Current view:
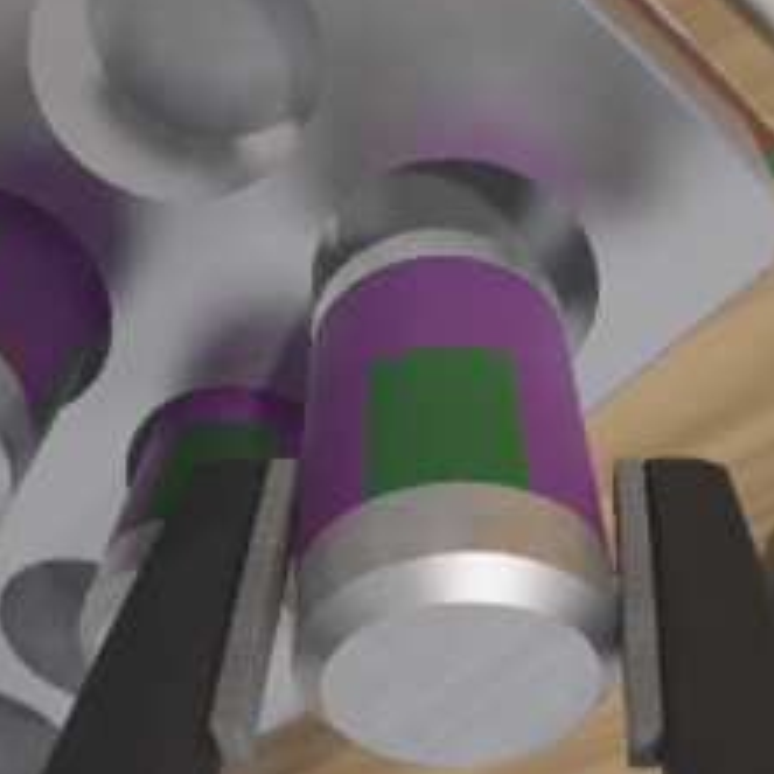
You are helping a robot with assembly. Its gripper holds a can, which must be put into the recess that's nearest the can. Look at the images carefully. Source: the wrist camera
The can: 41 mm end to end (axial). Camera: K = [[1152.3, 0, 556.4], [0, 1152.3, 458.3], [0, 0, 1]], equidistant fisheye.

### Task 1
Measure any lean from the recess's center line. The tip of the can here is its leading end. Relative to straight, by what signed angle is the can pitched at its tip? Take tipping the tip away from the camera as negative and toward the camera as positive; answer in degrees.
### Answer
+4°
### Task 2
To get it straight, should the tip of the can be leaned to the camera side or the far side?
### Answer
Lean it 4° to the far side.
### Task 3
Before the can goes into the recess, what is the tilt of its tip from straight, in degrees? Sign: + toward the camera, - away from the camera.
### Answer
+4°
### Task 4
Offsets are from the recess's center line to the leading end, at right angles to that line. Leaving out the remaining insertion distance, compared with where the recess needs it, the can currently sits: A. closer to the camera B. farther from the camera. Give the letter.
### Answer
B
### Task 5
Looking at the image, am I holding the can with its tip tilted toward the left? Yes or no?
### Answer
Yes
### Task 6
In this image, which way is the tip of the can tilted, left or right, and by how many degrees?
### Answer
Left, 6 degrees
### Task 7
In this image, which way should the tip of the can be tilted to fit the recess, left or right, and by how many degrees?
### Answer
Right, 6 degrees
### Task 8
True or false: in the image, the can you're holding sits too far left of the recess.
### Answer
True
